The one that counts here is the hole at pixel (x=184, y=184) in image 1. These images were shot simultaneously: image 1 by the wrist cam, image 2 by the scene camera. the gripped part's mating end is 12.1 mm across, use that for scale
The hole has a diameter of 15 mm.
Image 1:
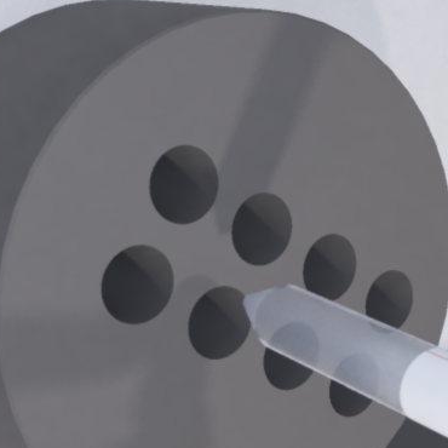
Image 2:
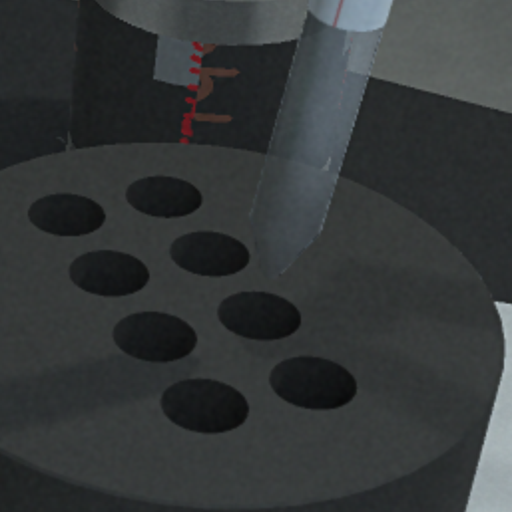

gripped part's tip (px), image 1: (250, 301)
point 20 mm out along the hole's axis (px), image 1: (252, 199)
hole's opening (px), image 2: (204, 405)
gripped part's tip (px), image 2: (270, 273)
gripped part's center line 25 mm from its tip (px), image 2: (306, 152)
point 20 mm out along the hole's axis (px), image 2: (218, 312)
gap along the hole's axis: 16.3 mm
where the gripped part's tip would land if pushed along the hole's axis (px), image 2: (258, 348)
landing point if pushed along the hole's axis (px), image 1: (196, 285)

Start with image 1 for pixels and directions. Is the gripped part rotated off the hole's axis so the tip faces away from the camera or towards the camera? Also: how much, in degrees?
3 degrees away

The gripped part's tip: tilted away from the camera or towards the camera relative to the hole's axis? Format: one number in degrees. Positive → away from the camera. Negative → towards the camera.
3

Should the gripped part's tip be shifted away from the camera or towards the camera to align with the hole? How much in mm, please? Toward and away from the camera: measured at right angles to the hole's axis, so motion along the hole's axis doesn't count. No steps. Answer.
8.5 mm towards

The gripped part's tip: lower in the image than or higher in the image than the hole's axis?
lower

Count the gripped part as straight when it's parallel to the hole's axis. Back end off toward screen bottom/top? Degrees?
Toward screen bottom, 5°

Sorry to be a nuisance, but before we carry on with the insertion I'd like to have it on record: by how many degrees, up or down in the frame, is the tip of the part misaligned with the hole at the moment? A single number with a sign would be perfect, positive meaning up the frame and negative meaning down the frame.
+5°

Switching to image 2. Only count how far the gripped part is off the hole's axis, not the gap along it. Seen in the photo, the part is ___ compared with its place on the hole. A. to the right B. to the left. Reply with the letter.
A

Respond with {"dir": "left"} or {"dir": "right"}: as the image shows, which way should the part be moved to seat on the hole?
{"dir": "left"}
